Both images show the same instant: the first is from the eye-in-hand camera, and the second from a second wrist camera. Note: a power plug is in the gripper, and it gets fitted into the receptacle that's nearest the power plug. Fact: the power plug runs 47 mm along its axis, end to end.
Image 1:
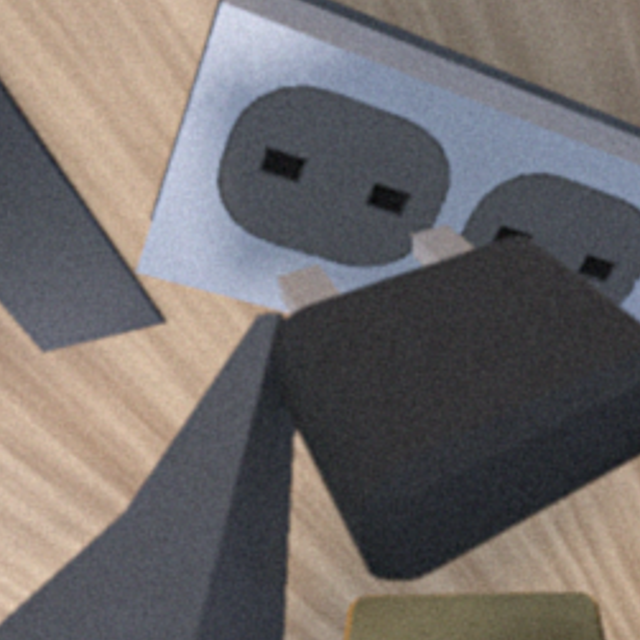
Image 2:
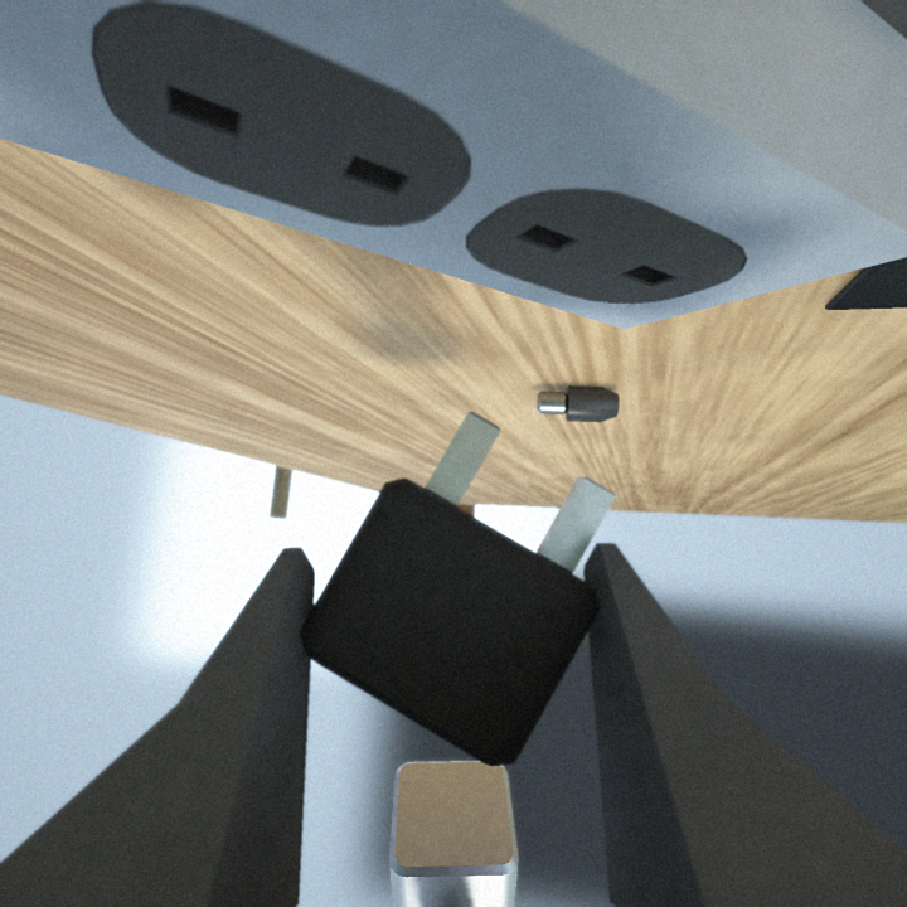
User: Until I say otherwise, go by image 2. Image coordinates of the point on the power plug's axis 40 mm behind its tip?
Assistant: (423, 658)
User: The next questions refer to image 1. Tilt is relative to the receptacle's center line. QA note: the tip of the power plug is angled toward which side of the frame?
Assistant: Left
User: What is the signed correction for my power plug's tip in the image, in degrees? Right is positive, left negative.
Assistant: 22°
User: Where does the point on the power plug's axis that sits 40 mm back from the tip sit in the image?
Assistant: (511, 423)
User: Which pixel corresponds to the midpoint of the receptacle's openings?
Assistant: (336, 183)
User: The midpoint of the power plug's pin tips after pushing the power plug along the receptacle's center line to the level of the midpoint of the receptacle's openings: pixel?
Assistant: (362, 167)
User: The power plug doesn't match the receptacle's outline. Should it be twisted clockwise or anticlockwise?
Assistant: clockwise
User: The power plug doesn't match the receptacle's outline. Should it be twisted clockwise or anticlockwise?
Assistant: clockwise
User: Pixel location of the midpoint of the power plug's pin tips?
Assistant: (366, 258)
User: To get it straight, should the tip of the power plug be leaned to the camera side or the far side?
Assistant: Lean it 2° to the camera side.
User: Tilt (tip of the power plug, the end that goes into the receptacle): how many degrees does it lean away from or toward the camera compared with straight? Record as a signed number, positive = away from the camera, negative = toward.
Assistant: 2°
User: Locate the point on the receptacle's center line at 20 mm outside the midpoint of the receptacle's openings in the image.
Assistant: (335, 233)
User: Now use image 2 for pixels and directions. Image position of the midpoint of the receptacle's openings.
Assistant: (600, 258)
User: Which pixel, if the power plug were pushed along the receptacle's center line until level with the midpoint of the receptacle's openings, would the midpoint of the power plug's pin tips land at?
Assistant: (564, 261)
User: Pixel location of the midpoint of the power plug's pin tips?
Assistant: (541, 452)
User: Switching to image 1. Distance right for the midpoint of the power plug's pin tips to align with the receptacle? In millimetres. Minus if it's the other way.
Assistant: -5.1
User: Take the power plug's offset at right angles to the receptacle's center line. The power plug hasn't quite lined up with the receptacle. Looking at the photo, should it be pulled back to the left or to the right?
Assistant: It should be pulled back to the left.
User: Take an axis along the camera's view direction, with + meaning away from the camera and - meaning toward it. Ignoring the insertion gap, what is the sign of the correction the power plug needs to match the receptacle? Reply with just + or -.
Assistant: +
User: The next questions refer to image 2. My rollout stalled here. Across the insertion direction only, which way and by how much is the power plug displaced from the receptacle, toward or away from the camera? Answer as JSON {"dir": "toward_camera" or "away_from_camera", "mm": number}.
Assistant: {"dir": "away_from_camera", "mm": 1.9}
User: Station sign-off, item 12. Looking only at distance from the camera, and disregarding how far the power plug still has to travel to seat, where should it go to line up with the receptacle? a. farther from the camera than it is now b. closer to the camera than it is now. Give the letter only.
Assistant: b
